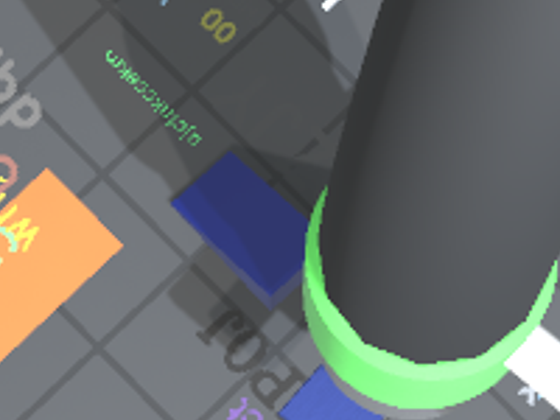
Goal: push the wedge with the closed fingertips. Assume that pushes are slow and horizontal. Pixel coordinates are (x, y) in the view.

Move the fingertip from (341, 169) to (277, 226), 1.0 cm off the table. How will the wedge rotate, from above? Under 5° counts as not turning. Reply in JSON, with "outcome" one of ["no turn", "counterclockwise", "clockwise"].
{"outcome": "no turn"}
